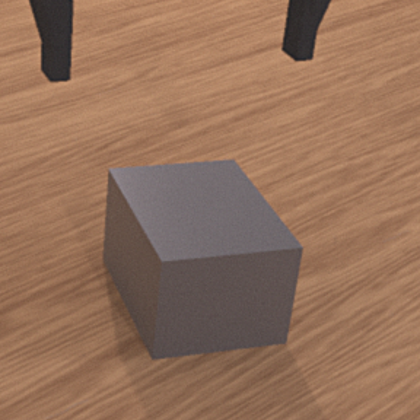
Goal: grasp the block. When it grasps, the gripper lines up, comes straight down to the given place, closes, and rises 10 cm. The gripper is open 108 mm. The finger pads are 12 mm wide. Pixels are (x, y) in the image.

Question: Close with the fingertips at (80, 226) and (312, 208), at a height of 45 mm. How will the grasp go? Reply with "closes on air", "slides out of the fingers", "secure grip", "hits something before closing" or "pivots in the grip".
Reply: secure grip
